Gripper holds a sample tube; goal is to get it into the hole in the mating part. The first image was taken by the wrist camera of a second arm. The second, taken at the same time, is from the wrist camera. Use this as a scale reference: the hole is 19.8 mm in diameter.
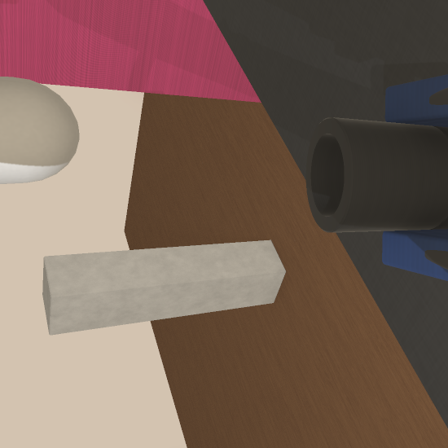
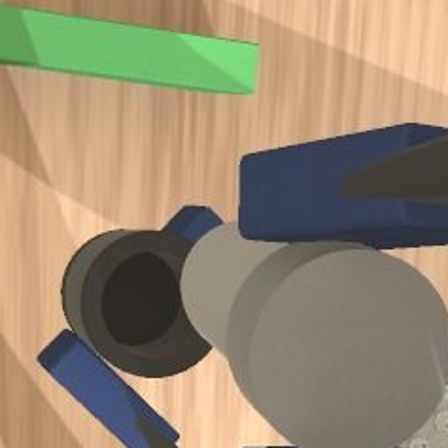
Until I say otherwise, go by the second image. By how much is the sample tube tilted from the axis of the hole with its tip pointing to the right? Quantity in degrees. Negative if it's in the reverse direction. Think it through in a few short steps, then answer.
Tip at (233, 278)
50 mm back along its center line: (324, 337)
If it were straight, that would be at (330, 295)
The difference has a component of 5.4 px to the left
At about 8.34 px/mm, that's 5.4 / 8.34 = 0.6 mm
Its tail end leans asin(0.6 / 50) = 1° that way, so its tip points to the right
Answer: +1
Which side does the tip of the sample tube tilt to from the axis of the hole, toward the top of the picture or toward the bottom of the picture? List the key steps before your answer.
Tip at (233, 278)
50 mm back along its center line: (324, 337)
If it were straight, that would be at (330, 295)
The difference has a component of 42.2 px toward the bottom of the picture
At about 8.77 px/mm, that's 42.2 / 8.77 = 4.8 mm
Its tail end leans asin(4.8 / 50) = 6° that way, so its tip points toward the top of the picture
Answer: Up
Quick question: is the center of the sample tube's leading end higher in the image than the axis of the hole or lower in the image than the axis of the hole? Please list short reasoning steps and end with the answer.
Tip at (233, 278), hole at (154, 305)
Gap along the axis ≈ 50.7 mm
Pushed straight in, it lands at (172, 267)
Its miss has a component of 37.3 px toward the top of the picture
Scale that way ≈ 5.44 px/mm
Offset = 37.3 / 5.44 = 6.9 mm
Answer: Higher
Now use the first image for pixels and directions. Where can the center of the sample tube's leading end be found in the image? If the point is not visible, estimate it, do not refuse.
(77, 130)
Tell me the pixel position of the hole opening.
(326, 175)
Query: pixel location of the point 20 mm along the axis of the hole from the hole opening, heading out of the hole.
(241, 173)
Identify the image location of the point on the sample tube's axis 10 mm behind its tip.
(14, 130)
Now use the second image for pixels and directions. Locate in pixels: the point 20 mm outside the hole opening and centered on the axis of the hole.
(174, 311)
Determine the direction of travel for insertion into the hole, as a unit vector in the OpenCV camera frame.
[-0.28, -0.19, 0.94]
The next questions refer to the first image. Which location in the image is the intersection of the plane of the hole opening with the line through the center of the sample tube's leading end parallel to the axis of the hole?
(322, 144)
